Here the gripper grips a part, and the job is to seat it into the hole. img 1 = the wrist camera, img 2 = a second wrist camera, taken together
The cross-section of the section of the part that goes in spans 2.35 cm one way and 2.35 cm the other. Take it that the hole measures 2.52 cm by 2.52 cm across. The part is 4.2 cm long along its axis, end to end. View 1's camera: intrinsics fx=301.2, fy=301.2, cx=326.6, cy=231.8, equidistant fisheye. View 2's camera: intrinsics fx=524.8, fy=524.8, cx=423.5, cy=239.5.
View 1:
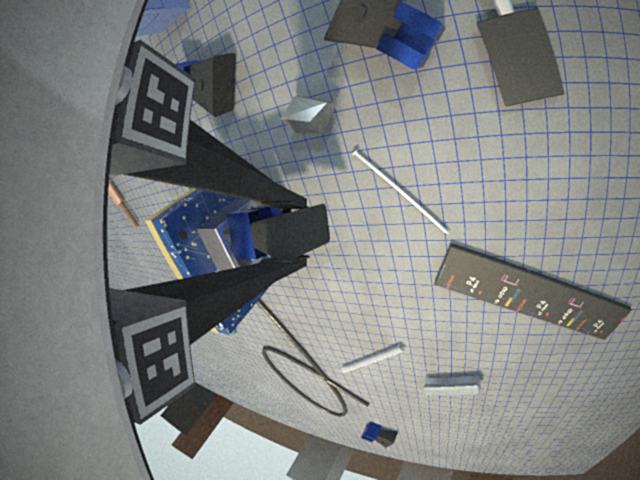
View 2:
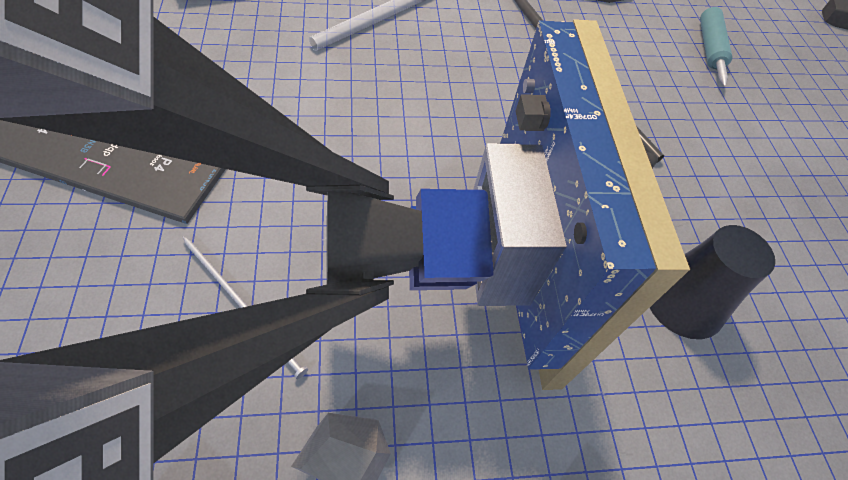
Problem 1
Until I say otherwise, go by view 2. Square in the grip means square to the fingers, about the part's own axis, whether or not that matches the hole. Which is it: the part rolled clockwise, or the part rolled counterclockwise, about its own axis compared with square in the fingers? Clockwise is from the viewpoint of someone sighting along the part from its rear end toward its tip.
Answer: counterclockwise

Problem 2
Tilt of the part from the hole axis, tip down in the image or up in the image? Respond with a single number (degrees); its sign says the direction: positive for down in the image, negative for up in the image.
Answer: 0

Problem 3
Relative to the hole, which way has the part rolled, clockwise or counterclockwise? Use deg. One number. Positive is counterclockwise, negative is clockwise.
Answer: -19

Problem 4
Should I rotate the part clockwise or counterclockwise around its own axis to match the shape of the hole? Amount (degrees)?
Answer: counterclockwise, 19°

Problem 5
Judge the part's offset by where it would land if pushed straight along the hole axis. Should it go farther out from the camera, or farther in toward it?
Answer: Farther out from the camera, 3.0 mm.

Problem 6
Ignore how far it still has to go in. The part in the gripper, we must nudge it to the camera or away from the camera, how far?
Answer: Away from the camera, 3.0 mm.

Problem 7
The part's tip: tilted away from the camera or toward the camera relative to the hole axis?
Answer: away

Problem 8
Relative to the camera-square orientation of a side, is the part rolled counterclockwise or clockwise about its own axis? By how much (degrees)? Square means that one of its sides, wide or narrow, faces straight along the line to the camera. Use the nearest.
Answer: counterclockwise, 13°

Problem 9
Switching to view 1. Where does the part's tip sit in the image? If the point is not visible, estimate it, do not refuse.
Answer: (245, 230)

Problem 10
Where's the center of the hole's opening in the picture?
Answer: (247, 238)

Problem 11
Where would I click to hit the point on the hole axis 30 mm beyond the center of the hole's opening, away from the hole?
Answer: (289, 239)

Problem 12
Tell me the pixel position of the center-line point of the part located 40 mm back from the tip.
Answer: (301, 230)

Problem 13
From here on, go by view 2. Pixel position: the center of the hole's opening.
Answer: (481, 227)

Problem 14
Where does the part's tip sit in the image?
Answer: (478, 242)

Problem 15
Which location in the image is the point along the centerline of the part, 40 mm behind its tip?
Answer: (335, 242)

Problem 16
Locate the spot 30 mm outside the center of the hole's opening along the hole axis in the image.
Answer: (377, 227)

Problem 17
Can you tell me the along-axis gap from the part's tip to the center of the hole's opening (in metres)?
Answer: 0.0015 m

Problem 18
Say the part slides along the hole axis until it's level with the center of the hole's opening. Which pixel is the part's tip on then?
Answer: (483, 242)

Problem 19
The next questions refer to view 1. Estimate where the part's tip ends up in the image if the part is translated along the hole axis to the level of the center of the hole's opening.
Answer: (243, 230)

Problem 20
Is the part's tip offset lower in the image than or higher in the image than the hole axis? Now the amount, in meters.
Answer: higher, 0.0043 m

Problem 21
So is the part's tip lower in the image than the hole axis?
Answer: no

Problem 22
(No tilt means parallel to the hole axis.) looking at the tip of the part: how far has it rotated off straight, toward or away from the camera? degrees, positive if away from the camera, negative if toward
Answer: +5°

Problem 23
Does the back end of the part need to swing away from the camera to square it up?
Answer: Yes
